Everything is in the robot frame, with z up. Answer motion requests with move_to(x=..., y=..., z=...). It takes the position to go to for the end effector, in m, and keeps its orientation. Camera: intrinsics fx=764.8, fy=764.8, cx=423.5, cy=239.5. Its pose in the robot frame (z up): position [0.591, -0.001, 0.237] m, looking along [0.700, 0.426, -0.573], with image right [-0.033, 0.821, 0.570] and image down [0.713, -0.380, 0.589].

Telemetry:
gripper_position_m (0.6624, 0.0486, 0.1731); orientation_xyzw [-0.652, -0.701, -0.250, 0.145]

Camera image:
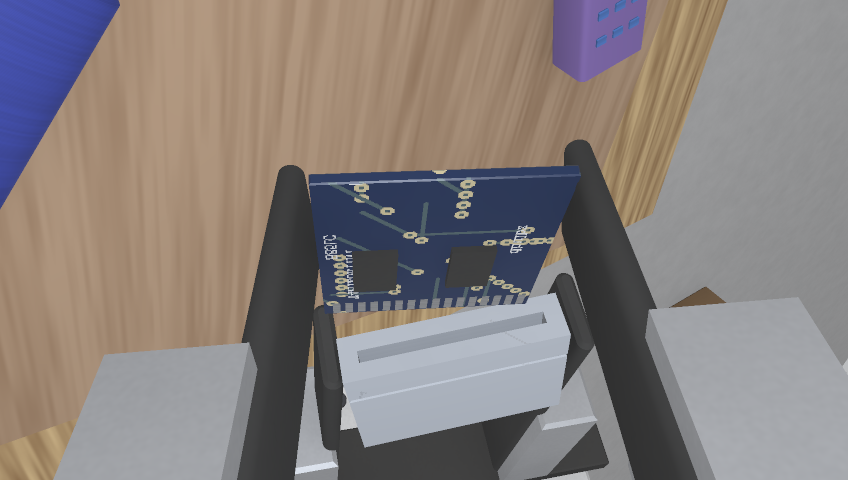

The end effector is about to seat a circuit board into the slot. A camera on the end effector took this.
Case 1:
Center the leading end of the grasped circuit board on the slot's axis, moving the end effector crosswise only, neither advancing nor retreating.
move_to(x=0.6619, y=0.0520, z=0.1750)

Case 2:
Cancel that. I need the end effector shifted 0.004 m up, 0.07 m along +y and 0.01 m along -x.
move_to(x=0.6524, y=0.1186, z=0.1771)

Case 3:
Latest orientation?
[-0.652, -0.701, -0.250, 0.145]
